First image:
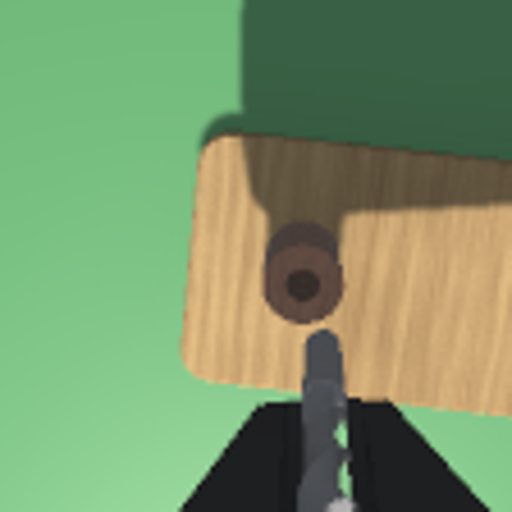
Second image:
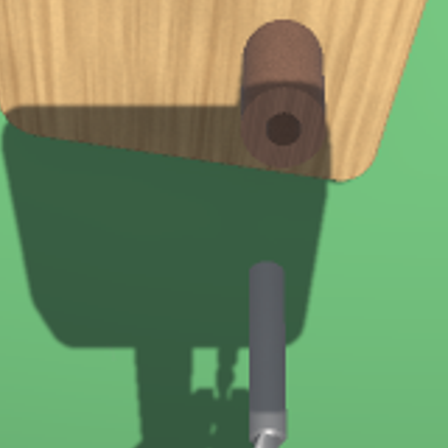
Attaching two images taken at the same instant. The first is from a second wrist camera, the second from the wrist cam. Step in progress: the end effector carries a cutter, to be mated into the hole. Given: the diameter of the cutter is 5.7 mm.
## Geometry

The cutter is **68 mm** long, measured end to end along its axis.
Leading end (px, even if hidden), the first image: (322, 346)
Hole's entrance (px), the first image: (302, 285)
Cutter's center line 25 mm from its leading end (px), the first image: (324, 389)
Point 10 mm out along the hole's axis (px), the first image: (302, 301)
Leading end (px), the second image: (266, 270)
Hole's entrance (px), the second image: (283, 129)
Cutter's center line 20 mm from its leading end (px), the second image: (267, 378)
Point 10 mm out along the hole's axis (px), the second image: (284, 166)
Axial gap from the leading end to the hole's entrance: 3.44 cm
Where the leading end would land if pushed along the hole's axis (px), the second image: (266, 132)
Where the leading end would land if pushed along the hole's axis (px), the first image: (318, 282)

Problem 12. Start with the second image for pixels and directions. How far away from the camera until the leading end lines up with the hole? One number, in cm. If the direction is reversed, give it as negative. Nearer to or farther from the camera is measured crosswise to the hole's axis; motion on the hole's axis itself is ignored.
-0.04

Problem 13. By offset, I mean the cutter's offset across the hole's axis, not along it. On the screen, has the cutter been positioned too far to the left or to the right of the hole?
It has been positioned too far to the left.

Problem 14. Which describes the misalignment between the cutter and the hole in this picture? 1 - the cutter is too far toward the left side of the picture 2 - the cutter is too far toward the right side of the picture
1

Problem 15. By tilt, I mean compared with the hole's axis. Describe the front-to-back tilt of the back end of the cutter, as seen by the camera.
Leaning away from the camera

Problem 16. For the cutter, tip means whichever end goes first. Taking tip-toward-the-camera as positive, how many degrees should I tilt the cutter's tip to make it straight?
-7.6 degrees
